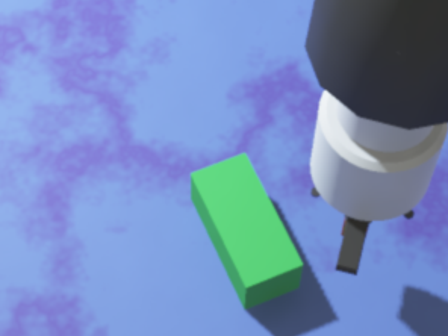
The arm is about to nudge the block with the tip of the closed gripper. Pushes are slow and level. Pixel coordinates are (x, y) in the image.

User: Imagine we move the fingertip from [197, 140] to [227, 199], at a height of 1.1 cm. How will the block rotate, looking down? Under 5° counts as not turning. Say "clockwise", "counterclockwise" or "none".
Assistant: none
